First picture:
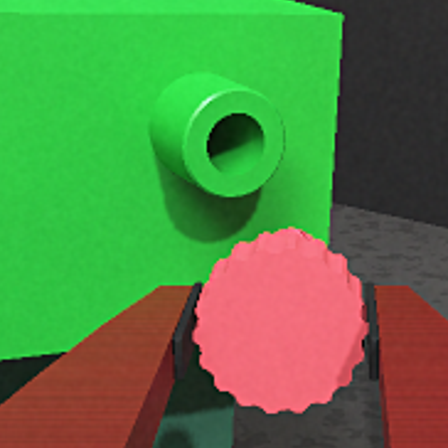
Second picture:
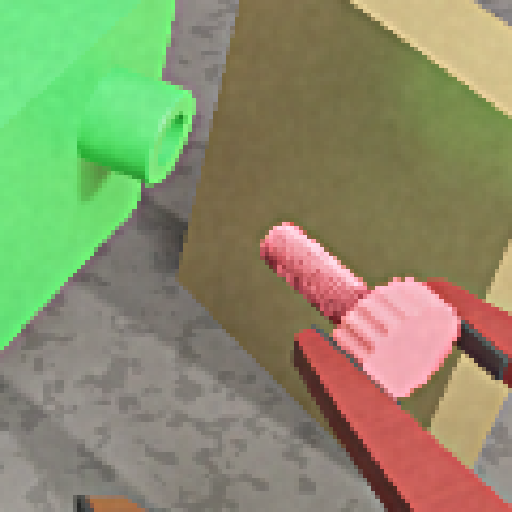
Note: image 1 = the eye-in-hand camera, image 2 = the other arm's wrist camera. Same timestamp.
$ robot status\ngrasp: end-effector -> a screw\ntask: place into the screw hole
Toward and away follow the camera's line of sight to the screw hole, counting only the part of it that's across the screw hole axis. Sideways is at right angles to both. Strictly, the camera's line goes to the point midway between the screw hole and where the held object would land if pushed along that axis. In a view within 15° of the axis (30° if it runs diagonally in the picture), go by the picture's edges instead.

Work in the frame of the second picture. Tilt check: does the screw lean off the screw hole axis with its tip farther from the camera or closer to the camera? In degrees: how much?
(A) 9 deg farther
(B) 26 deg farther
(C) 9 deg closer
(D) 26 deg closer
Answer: B

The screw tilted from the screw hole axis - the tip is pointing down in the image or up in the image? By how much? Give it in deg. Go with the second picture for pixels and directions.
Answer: 15 deg up

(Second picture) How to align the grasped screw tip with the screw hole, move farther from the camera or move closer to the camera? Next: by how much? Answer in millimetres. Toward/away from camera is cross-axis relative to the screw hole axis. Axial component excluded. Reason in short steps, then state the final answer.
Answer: The second picture: tip at (278, 242), screw hole at (171, 139)
The first picture: tip at (291, 255), screw hole at (236, 144)
Let g be the gap along the axis, d the offset away from the second picture's camera, and s the offset downward in the second picture
s ≈ 9.4 mm
In the second picture it looks 23.3 mm out along the axis: 0.96 g + 0.29 d - 0.01 s = 23.3
In the first picture it looks 13.2 mm out along the axis: 0.47 g + 0.87 d - 0.15 s = 13.2
Solving: g = 23.1 mm, d = 4.3 mm
Final answer: 4.3 mm closer
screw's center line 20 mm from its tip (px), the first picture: (285, 298)
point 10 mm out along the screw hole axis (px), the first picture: (265, 159)
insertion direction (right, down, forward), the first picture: [-0.49, -0.31, 0.82]
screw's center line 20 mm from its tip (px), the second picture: (353, 308)
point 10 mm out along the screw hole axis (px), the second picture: (224, 159)
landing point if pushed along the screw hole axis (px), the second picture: (156, 193)
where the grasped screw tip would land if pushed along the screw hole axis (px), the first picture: (220, 211)

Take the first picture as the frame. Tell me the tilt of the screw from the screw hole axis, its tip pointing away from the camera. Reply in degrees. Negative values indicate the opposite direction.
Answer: 27

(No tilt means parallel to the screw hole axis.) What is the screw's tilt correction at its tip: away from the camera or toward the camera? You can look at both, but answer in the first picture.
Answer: The tip needs 27° toward the camera.

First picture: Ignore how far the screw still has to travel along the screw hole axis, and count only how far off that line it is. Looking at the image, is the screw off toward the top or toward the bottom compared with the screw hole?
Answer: It's off toward the bottom of the image.

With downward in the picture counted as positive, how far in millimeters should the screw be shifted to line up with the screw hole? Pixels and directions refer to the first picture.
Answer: -9.8 mm
